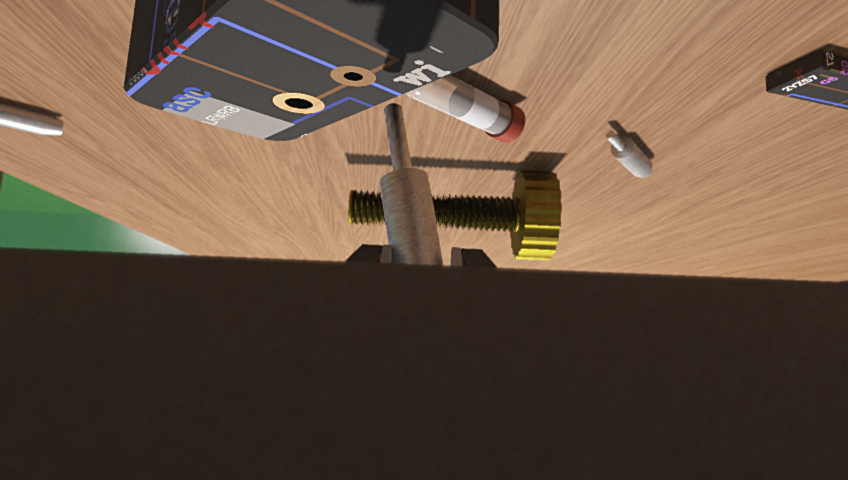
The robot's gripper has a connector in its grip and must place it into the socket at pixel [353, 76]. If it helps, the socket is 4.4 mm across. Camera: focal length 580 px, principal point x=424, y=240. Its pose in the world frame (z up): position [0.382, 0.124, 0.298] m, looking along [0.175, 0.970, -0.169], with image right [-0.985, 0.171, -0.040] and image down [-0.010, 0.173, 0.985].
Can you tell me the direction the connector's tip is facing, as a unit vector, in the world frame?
[0.22, 0.14, -0.97]
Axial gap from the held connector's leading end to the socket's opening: 6.8 mm
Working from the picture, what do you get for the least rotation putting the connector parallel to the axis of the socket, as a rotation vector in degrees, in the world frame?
[-8, 13, 0]
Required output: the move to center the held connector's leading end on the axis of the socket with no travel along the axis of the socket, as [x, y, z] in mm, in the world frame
[9.0, -1.4, 0.0]
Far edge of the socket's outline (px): x=353, y=80
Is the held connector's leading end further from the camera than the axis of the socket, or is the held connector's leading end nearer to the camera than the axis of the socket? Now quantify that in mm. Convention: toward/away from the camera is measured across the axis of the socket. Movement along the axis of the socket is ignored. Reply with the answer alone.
Nearer, 1.1 mm
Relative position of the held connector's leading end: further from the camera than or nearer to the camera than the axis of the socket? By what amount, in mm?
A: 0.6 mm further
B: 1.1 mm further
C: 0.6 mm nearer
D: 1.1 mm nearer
D
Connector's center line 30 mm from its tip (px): x=412, y=232
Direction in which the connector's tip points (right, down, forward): [-0.15, -0.93, 0.33]
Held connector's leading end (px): x=392, y=106
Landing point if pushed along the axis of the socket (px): x=394, y=77
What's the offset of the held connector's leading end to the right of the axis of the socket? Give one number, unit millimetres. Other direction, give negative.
9.1
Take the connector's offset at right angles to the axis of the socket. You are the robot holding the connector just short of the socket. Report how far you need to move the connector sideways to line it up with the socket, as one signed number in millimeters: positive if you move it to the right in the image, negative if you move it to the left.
-9.1 mm
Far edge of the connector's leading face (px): x=392, y=110
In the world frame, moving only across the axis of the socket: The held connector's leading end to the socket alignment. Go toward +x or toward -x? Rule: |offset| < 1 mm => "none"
+x
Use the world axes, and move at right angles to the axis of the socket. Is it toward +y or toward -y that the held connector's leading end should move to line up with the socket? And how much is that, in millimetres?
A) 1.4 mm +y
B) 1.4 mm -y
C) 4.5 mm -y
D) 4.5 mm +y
B
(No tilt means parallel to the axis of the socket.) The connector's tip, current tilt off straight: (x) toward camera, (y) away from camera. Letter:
y
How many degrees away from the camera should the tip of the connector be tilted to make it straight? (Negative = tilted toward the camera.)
-11.1°
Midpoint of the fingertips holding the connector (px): x=420, y=270
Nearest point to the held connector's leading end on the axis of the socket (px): x=351, y=105
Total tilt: 14.8 degrees
